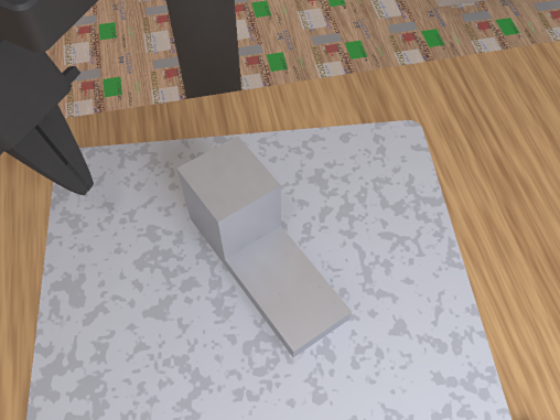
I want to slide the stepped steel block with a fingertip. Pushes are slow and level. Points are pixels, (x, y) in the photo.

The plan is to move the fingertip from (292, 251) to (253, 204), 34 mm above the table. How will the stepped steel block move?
It slides, and turns counterclockwise by about 25° (seen from above).
